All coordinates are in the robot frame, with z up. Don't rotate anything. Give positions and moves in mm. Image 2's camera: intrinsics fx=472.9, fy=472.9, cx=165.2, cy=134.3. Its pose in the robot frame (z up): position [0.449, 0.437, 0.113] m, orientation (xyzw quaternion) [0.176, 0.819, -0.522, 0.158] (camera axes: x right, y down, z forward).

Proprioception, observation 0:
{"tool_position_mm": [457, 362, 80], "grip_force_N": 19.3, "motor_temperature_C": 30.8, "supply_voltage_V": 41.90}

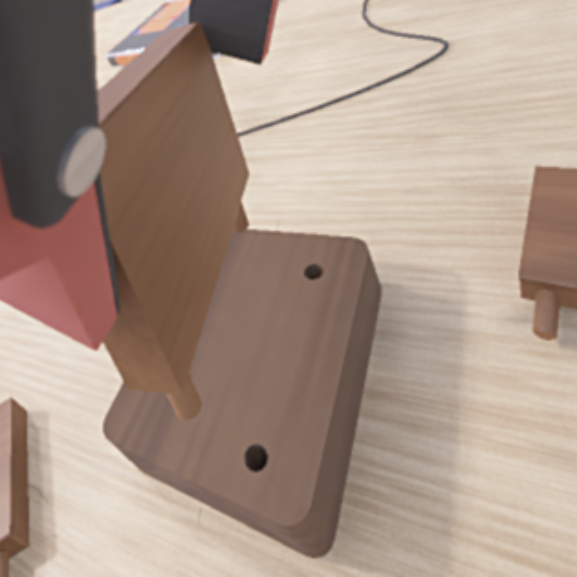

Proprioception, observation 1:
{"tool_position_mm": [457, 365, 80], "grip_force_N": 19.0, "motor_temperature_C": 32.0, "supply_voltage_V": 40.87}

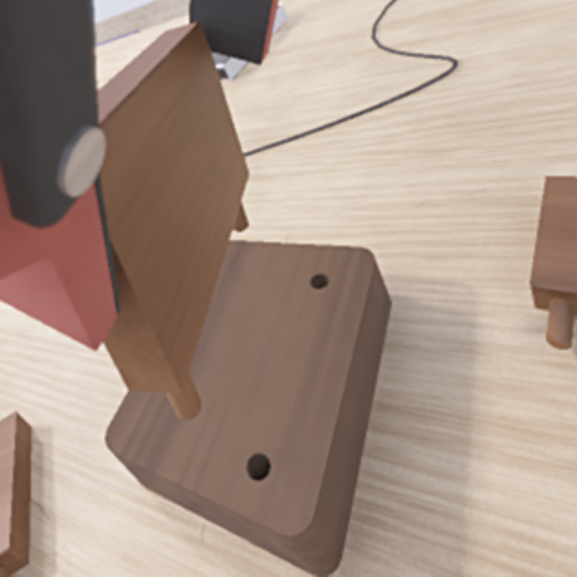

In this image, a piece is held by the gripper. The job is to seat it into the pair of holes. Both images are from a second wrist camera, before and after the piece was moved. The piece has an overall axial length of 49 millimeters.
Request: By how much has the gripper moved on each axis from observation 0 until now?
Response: [0, 3, 0]
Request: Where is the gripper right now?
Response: [457, 365, 80]
